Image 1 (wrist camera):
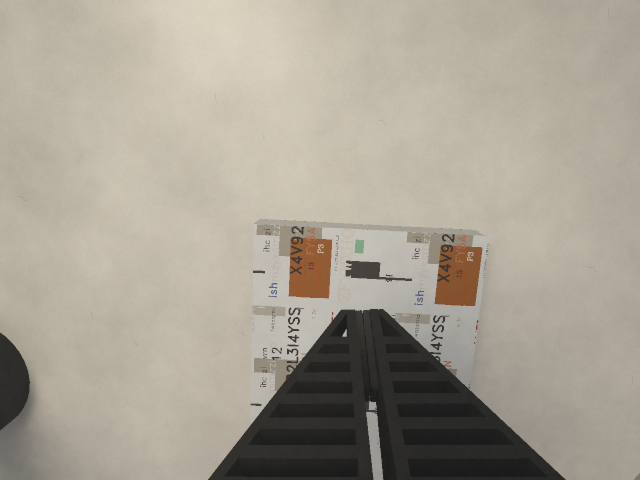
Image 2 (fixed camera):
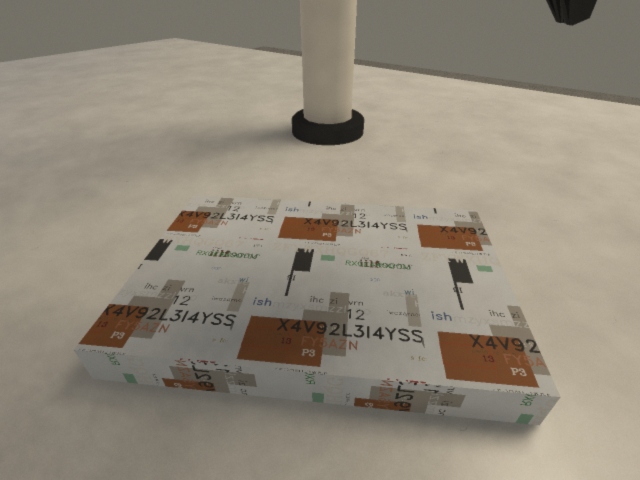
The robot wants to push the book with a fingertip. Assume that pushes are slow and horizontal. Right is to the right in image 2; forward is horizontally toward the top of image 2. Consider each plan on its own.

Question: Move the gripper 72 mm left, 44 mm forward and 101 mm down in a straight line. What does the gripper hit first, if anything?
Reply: Nothing

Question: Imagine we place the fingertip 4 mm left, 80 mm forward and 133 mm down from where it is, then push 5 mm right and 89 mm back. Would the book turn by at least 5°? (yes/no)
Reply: yes

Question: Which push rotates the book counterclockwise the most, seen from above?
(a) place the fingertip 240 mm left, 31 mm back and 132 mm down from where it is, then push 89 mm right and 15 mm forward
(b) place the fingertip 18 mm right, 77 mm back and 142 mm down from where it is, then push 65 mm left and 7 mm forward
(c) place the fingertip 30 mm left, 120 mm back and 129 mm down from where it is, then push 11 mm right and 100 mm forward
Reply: (c)

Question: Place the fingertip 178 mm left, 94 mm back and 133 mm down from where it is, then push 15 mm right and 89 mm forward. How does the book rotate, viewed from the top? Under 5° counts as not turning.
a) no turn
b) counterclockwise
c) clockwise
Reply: c

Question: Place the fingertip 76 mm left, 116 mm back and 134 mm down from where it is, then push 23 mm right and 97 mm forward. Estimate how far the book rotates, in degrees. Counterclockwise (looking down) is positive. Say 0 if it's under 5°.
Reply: 26

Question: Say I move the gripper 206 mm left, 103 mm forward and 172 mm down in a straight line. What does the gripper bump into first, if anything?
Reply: The book

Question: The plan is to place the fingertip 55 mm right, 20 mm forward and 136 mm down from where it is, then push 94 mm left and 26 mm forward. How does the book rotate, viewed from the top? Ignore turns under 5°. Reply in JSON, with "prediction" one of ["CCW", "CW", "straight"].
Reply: {"prediction": "CCW"}

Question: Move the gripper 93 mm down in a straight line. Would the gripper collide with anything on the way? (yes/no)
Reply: no

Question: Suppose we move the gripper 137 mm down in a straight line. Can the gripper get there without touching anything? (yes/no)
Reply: no

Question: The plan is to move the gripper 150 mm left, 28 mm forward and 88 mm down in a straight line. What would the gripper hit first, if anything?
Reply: Nothing

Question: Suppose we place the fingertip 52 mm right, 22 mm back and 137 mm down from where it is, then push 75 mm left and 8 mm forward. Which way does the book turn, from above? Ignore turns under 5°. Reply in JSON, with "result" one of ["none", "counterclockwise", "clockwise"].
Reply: {"result": "none"}

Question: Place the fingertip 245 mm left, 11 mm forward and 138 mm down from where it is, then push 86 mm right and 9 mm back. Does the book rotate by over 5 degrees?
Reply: No

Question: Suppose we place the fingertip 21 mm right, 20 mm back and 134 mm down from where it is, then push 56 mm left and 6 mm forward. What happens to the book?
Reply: It slides along with almost no turn.
